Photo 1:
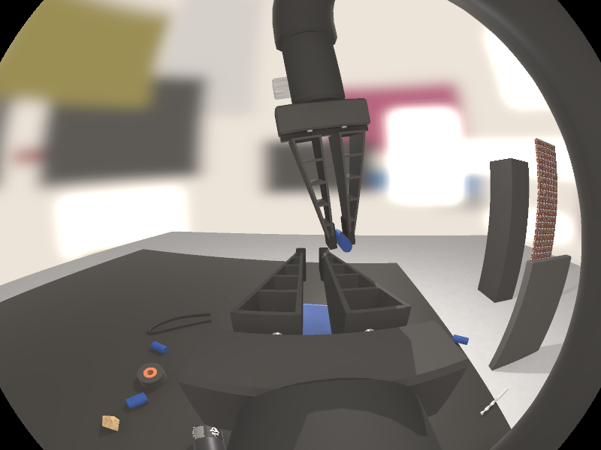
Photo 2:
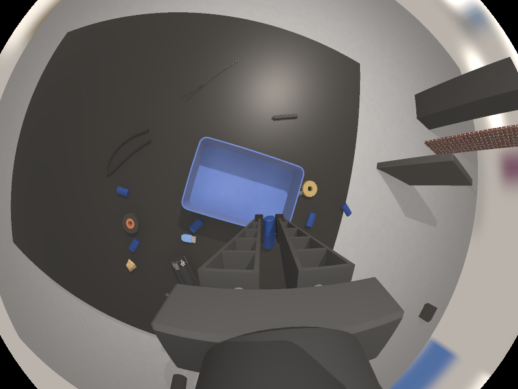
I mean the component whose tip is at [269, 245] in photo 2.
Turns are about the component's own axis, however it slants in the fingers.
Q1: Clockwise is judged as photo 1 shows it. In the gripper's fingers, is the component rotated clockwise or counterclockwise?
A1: counterclockwise
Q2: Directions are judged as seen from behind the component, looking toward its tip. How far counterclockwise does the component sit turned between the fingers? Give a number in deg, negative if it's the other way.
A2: -19.0
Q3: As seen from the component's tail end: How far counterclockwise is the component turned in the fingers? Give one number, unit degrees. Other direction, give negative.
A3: -19.0
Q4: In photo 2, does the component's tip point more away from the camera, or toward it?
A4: away
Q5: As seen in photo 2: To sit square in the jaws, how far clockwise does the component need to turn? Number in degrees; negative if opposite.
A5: -19.0
